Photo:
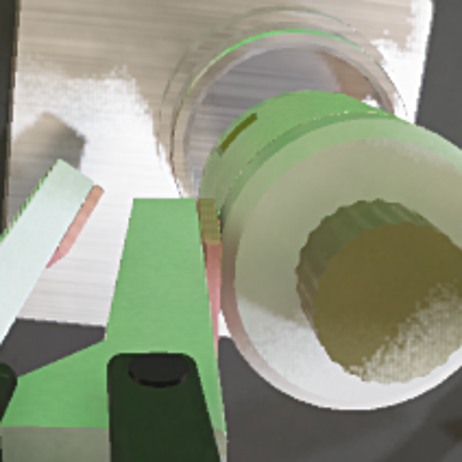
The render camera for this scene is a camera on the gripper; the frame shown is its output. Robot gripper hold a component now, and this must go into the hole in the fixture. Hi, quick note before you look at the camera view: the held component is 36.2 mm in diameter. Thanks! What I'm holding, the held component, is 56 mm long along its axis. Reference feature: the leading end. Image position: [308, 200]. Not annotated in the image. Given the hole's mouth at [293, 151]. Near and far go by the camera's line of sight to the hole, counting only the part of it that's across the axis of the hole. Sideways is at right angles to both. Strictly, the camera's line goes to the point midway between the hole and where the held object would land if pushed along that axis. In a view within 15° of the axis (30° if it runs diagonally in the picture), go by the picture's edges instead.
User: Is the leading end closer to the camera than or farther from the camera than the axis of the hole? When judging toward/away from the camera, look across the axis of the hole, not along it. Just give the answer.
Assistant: Farther
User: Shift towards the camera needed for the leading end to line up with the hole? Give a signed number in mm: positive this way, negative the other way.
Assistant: +2.1
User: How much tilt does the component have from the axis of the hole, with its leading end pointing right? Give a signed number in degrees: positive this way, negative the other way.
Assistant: -4
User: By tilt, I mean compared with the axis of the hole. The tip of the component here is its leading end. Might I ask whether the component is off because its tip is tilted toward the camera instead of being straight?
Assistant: No
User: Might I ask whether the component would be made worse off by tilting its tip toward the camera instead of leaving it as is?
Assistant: No
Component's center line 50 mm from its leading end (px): [382, 288]
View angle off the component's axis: 15°
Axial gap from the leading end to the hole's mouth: 19.7 mm
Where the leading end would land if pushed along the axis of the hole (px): [291, 164]
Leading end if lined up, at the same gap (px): [310, 186]
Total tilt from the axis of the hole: 8°
